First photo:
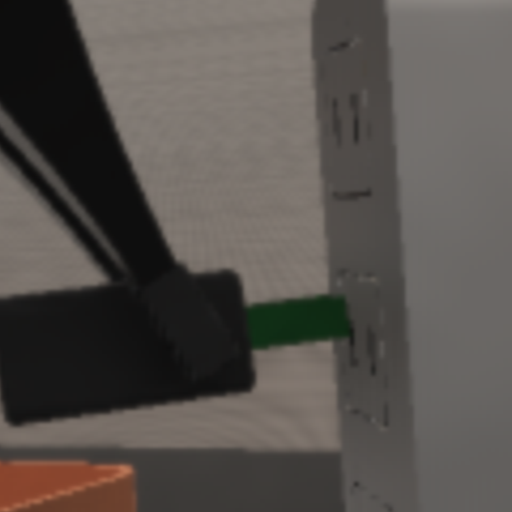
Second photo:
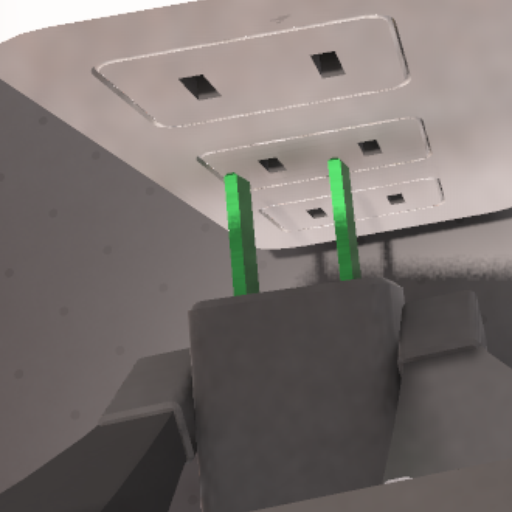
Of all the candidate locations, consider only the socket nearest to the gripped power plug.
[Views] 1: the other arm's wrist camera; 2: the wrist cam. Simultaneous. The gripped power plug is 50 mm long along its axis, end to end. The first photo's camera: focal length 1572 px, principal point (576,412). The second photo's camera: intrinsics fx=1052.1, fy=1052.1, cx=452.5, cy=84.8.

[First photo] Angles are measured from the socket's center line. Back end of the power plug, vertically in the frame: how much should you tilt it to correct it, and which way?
3°, up
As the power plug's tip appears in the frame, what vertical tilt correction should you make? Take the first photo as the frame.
Tip tilted down
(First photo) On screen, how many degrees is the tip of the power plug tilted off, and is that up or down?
3°, up
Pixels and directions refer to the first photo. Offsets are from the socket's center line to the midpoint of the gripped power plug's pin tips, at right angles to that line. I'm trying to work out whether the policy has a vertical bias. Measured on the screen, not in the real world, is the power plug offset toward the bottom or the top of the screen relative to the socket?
Top
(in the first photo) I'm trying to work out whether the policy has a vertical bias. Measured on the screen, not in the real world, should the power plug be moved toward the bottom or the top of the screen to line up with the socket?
Bottom
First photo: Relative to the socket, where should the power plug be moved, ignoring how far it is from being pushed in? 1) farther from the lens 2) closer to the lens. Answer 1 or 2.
2
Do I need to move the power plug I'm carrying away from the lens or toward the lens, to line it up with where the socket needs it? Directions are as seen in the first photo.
I need to move it toward the lens.
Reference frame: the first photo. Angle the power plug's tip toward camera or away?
away
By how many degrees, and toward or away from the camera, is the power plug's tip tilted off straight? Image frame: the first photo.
2 degrees, toward the camera.
